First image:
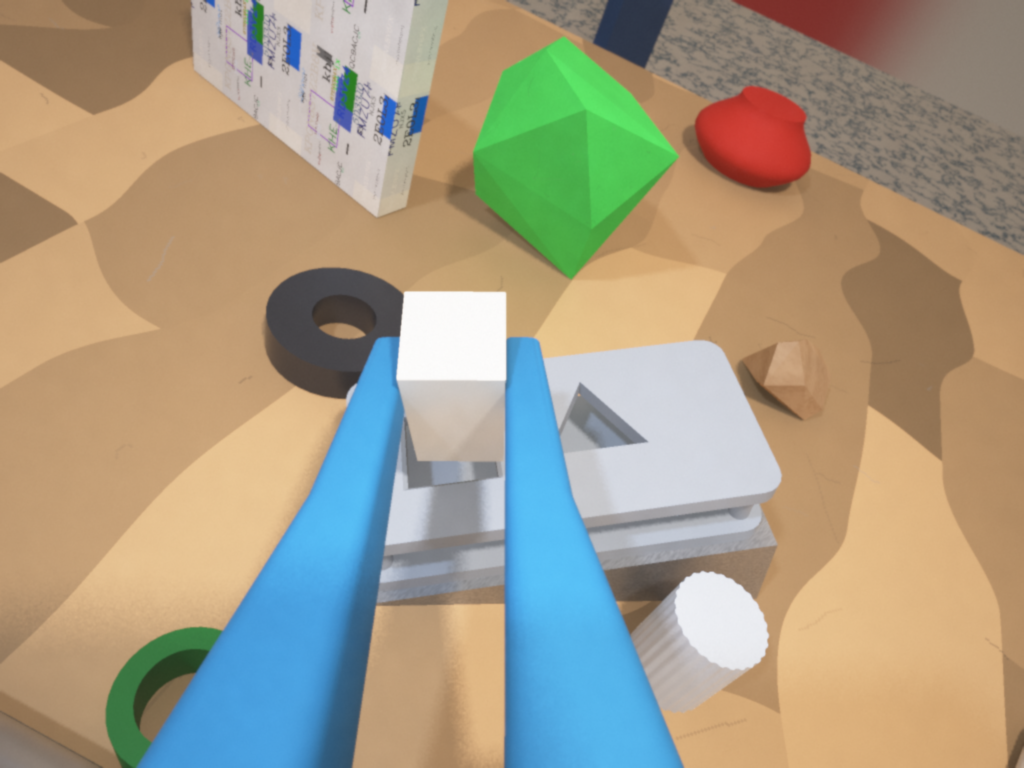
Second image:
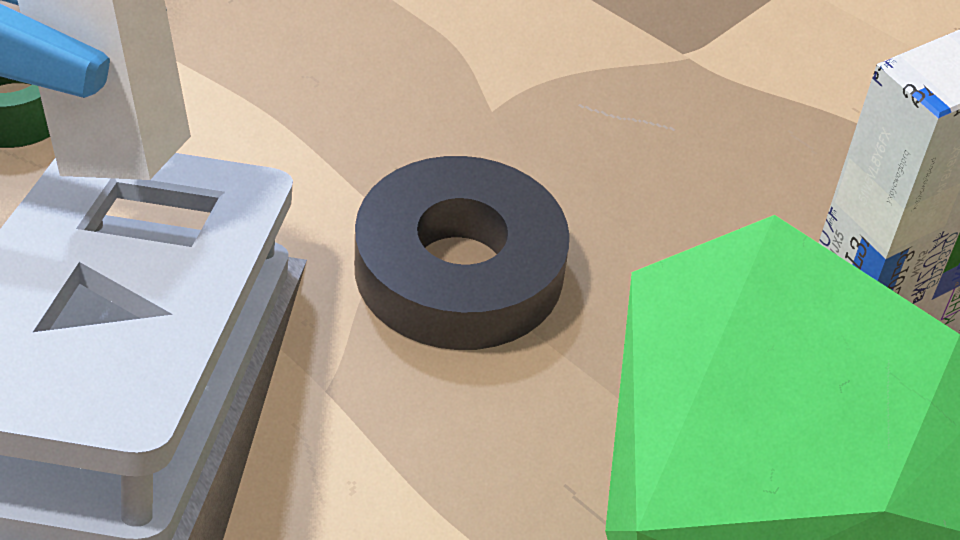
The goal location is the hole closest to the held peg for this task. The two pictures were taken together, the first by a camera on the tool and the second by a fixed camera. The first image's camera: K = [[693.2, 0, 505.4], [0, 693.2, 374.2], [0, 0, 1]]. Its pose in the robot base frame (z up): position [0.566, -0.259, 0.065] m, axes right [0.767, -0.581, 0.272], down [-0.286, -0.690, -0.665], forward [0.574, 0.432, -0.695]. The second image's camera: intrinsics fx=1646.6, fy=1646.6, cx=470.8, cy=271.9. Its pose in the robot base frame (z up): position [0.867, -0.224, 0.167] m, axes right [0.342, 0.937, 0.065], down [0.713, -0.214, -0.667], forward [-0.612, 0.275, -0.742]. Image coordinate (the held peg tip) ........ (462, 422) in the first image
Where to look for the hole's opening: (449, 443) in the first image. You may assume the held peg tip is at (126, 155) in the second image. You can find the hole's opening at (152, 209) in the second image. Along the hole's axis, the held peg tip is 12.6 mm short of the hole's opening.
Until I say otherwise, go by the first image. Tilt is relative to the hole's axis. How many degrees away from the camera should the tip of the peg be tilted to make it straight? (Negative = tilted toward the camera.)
-11°

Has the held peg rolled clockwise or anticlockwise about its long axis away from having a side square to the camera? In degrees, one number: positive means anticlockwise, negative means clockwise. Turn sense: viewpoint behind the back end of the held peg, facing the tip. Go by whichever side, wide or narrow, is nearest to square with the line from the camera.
-7

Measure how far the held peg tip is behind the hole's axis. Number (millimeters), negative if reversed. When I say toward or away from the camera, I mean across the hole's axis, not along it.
-4.1

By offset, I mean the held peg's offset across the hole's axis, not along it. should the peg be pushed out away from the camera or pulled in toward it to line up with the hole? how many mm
pushed out away from the camera, 4.1 mm

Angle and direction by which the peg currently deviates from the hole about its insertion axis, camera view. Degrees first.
8° clockwise

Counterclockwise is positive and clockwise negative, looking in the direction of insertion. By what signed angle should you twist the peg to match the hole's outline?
+8°

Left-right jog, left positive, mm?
3.5 mm

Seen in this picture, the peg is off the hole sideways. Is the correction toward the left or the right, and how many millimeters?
Toward the left, 3.5 mm
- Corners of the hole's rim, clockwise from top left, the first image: (403, 414), (487, 404), (498, 474), (407, 486)
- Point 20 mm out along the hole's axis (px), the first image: (441, 388)
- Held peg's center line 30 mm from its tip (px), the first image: (454, 349)
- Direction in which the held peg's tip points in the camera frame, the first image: [-0.01, 0.50, 0.87]
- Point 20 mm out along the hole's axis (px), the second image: (153, 115)
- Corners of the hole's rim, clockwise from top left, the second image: (116, 177), (219, 193), (190, 244), (82, 227)
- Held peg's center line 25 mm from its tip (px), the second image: (99, 29)
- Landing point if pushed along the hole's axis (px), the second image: (126, 215)
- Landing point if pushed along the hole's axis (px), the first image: (465, 455)
